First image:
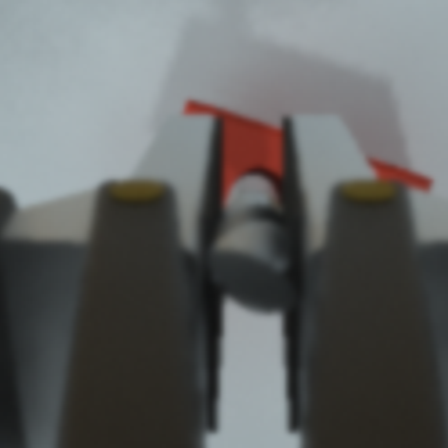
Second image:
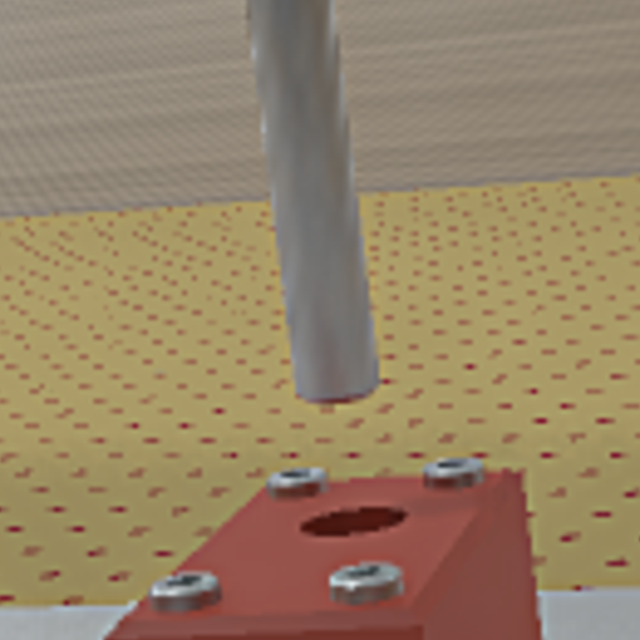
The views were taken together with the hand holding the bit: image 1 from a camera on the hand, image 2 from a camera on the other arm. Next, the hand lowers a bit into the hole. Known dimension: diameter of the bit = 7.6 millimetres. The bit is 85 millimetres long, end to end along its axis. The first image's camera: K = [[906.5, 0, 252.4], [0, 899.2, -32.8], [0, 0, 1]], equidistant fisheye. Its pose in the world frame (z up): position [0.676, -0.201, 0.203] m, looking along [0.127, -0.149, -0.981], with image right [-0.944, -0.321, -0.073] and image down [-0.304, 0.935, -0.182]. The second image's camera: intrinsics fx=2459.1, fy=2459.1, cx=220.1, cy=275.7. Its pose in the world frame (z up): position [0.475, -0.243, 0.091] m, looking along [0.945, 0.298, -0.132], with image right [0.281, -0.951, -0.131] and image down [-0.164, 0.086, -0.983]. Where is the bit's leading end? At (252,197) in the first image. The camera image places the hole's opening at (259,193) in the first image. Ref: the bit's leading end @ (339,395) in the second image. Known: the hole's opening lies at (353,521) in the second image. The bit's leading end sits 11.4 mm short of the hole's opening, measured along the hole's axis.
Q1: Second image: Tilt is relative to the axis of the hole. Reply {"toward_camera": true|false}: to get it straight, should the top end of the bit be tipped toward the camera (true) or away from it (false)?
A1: {"toward_camera": false}
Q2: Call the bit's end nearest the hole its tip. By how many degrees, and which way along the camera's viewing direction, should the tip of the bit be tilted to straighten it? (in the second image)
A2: 4° toward the camera
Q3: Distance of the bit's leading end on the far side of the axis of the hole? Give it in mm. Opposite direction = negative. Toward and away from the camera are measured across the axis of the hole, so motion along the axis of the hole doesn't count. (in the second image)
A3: 0.4
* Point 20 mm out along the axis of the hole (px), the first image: (251,202)
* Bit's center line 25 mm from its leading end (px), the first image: (252,210)
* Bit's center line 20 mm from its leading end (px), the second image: (311,175)
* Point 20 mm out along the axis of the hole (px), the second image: (325,302)
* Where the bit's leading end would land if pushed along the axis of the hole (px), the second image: (355,520)
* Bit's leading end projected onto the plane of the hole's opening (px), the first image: (257,192)
